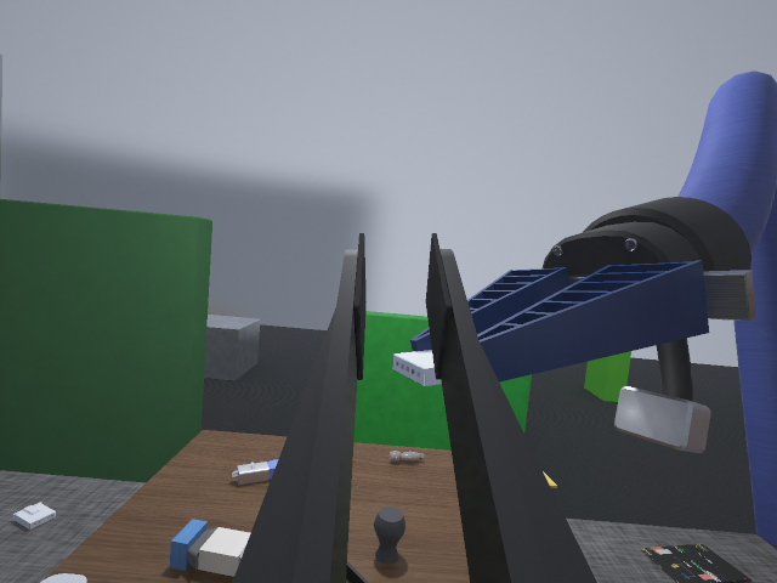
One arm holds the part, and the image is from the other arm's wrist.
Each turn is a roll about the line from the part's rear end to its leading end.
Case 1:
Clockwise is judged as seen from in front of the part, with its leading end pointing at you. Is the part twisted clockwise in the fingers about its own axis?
Yes
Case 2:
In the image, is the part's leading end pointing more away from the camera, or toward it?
Toward
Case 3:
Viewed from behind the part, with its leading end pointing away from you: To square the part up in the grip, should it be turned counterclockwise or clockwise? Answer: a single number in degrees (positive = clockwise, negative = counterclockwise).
+6
